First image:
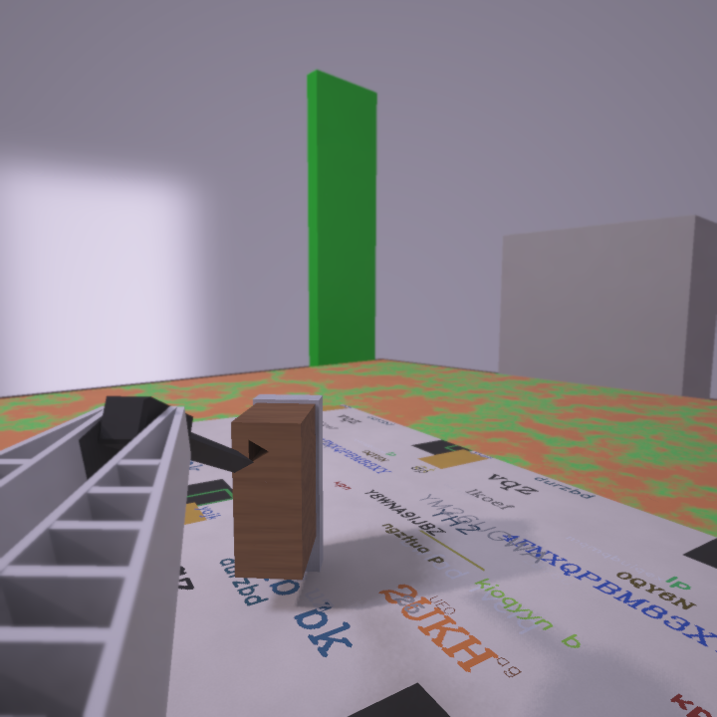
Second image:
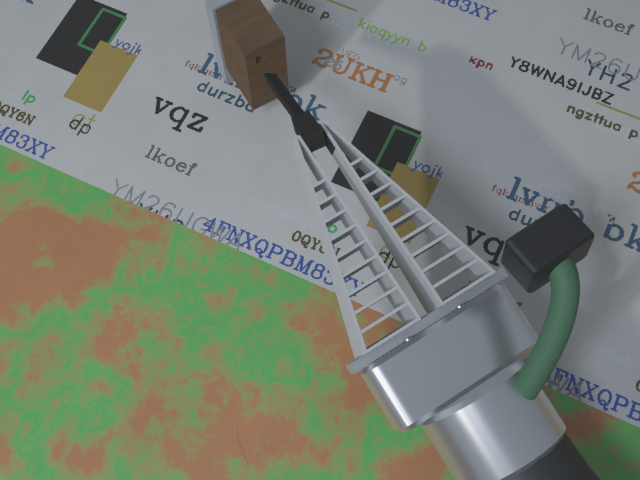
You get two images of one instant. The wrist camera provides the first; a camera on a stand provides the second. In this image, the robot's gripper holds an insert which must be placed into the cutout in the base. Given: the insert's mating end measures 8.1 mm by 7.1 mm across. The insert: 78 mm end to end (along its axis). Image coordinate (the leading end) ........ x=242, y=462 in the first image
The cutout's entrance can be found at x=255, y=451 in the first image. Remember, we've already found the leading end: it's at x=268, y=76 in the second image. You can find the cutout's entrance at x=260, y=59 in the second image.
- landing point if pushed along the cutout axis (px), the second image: x=258, y=60
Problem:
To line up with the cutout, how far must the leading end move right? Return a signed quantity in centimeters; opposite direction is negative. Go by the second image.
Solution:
0.1
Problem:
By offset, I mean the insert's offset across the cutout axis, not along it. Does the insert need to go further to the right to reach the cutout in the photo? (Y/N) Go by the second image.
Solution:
Y
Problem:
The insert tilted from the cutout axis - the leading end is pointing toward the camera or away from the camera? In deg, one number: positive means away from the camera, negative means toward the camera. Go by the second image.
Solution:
25
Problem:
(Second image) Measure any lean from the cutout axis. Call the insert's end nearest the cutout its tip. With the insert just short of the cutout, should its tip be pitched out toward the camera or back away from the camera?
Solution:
Out toward the camera
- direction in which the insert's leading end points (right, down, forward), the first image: [0.13, 0.32, 0.94]
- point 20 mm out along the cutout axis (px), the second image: x=275, y=83
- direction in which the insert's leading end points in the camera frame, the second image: [-0.39, -0.60, 0.70]
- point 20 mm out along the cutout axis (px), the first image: x=240, y=468
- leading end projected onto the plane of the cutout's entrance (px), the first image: x=252, y=451
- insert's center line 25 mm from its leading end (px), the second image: x=282, y=96
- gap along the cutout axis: 1.4 cm
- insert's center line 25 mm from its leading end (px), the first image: x=215, y=452
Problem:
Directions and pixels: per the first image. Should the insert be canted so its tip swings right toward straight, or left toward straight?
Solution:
Left
